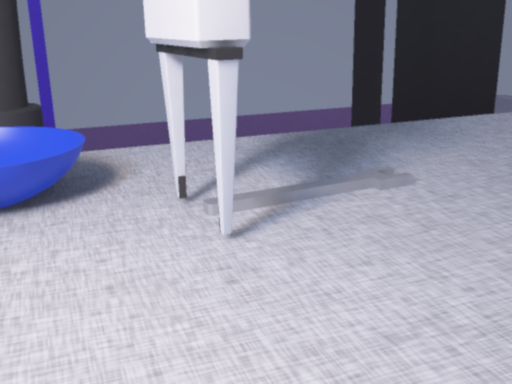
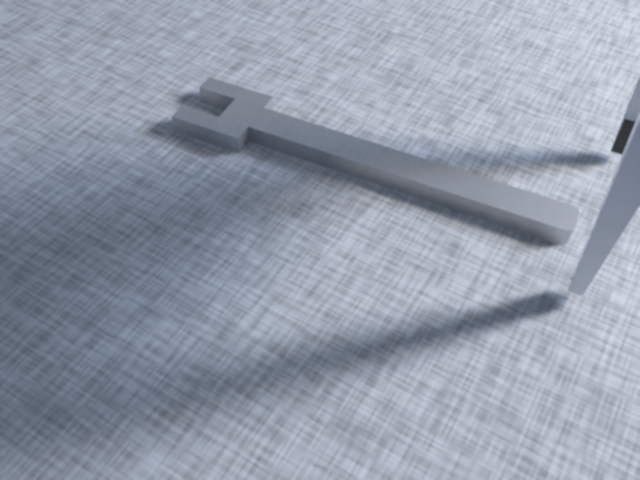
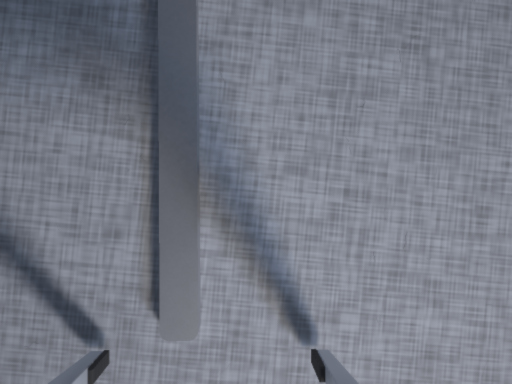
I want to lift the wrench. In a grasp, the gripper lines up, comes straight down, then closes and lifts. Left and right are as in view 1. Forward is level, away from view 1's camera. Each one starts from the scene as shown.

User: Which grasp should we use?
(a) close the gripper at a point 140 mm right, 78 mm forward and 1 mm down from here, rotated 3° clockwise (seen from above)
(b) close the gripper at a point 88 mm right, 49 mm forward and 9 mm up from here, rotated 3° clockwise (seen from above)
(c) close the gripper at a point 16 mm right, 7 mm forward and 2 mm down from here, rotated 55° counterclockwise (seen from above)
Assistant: (a)
